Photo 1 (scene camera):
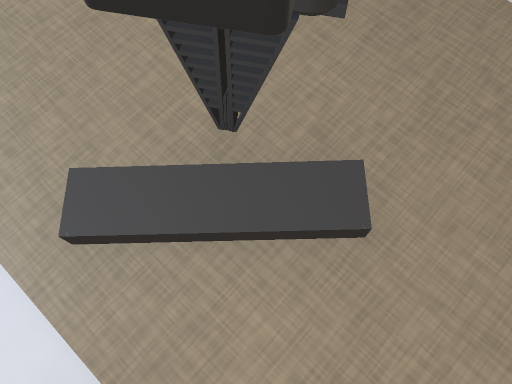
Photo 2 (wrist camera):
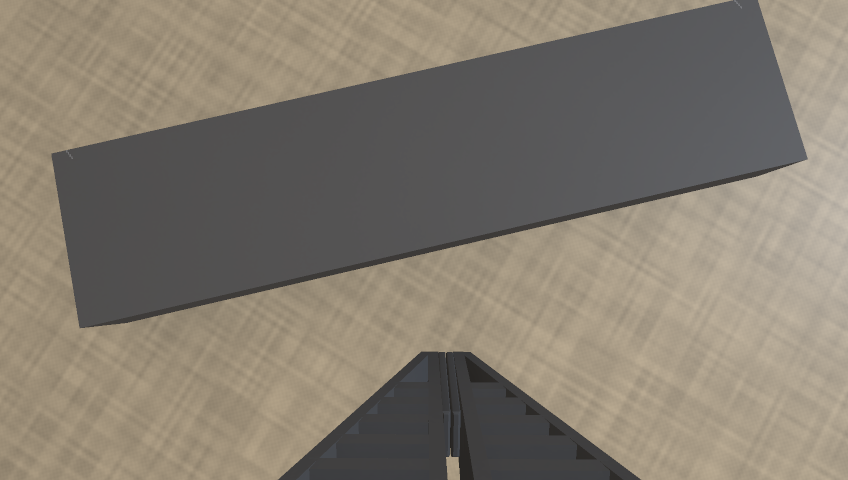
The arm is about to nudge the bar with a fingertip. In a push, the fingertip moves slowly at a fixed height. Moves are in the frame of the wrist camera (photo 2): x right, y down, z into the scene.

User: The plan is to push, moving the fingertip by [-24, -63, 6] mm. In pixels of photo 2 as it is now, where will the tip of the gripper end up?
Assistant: [344, 103]

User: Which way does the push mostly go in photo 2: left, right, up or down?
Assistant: up

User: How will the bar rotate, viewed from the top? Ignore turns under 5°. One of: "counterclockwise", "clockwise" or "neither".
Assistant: clockwise

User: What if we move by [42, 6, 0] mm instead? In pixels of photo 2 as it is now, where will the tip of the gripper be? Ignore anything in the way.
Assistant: [625, 395]

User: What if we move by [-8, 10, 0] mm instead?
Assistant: [412, 411]

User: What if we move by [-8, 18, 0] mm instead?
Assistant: [411, 449]

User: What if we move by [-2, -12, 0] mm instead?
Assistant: [437, 318]
